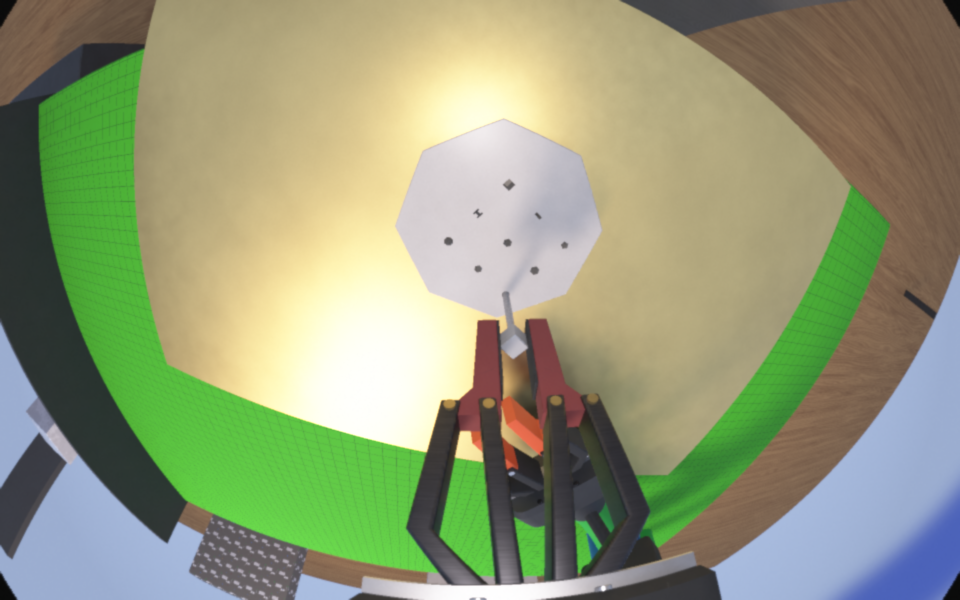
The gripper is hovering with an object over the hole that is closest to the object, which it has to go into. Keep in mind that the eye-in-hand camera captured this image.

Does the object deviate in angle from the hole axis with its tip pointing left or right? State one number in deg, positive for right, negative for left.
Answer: -1

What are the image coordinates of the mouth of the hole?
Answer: [505, 294]

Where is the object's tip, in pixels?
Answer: [505, 295]

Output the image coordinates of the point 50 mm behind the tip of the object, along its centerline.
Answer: [513, 343]

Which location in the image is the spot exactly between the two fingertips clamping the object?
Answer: [511, 328]

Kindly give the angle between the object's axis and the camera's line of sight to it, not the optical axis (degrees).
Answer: 28 deg

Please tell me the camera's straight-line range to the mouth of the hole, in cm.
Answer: 21.0 cm

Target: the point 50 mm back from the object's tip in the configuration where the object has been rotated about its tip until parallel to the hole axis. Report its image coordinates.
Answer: [512, 343]

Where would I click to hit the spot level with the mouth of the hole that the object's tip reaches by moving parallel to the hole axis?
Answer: [505, 294]
